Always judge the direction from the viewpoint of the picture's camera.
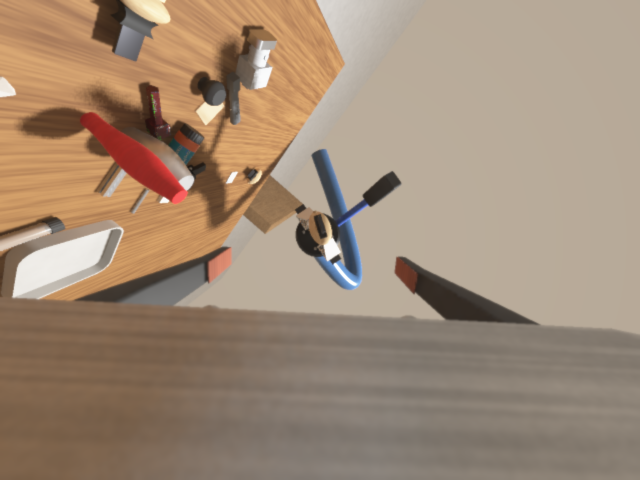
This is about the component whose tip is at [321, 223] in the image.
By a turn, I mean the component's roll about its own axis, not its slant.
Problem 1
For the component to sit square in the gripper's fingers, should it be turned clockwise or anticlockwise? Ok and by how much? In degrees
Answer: Anticlockwise, 17°
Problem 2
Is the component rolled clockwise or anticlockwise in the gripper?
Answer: Clockwise
